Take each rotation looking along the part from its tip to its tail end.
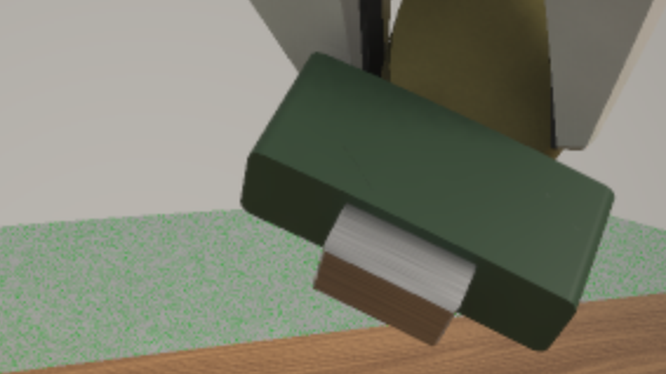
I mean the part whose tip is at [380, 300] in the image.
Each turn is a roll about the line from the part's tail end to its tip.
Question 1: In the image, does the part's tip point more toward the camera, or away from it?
toward

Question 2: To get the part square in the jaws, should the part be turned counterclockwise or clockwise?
counterclockwise
